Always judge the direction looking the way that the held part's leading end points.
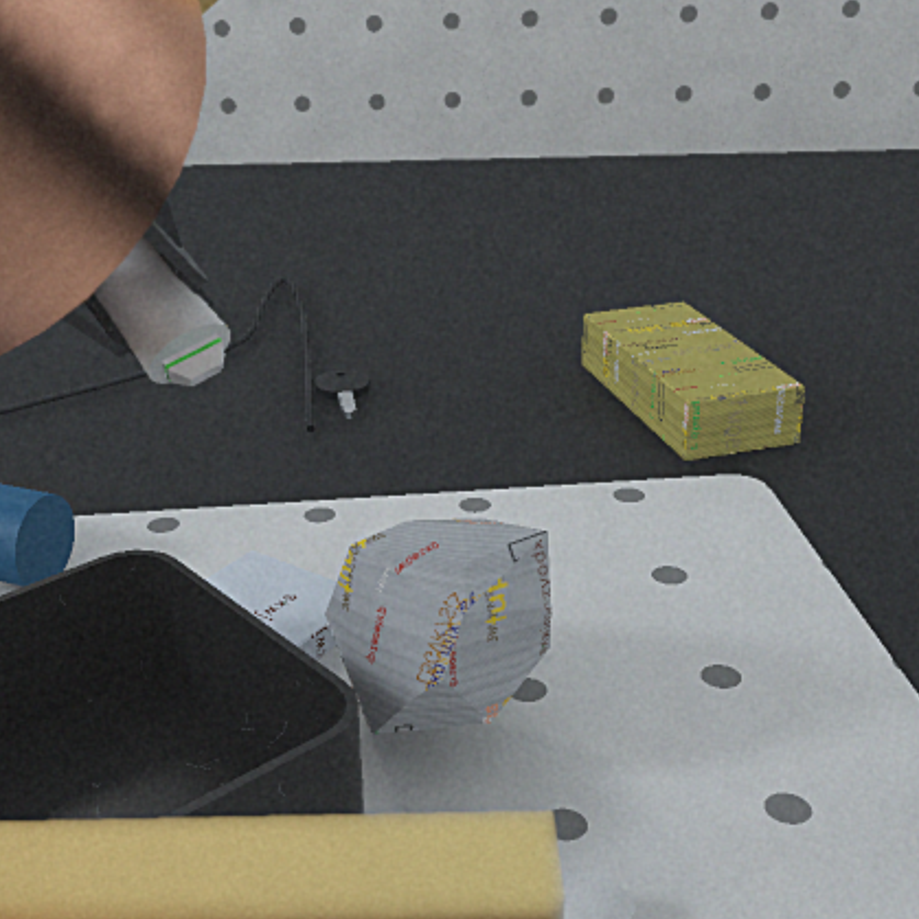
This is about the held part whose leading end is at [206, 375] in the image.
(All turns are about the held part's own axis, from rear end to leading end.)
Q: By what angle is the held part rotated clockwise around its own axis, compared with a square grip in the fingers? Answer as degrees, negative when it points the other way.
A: -24
